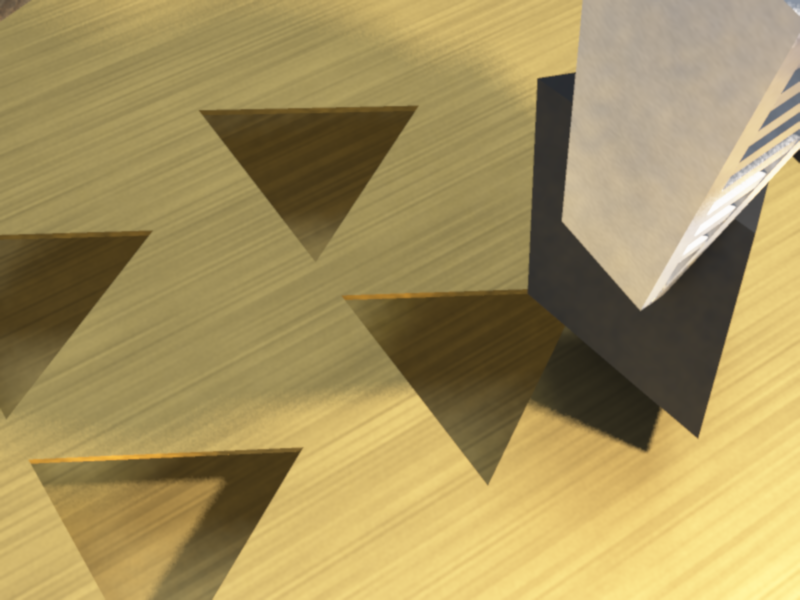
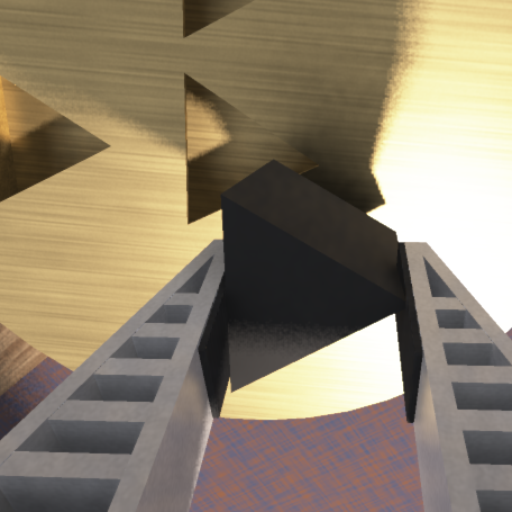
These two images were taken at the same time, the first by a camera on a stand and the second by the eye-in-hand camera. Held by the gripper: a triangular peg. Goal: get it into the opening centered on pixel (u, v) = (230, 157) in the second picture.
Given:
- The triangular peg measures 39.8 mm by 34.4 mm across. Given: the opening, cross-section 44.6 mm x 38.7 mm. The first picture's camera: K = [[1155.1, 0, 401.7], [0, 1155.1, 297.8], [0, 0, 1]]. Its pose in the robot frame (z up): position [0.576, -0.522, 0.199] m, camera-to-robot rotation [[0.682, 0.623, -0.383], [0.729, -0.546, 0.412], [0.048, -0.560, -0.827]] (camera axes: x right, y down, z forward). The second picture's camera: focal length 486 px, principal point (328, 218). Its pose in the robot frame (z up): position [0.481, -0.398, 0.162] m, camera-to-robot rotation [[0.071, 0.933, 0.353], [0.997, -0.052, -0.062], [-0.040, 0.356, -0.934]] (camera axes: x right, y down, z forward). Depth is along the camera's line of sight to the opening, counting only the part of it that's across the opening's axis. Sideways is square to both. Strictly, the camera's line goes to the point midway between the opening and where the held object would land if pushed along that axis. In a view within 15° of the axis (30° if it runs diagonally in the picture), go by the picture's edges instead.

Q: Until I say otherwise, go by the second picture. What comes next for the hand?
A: Swing the triangular peg's rear end 5° right and 5° farther from the camera, pivoting on its leading end. Turn it 5° clockwise, as seen from its rear end. Move the triangular peg 31 mm left and 6 mm closer to the camera. Then slide it straight in.
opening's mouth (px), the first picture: (471, 351)
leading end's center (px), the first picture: (655, 326)
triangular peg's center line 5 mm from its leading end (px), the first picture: (659, 308)
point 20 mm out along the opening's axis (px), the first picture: (483, 287)
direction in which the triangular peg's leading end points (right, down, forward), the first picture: [0.06, 0.61, 0.79]
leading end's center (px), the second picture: (315, 229)
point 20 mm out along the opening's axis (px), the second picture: (211, 176)
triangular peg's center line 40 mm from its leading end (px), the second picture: (294, 281)
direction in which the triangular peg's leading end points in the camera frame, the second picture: [0.08, -0.24, 0.97]
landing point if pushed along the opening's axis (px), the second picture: (316, 219)
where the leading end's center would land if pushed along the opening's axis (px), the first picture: (645, 350)

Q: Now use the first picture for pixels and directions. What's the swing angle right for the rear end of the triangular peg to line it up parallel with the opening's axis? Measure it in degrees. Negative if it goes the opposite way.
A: 7

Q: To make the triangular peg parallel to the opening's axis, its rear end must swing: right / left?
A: right
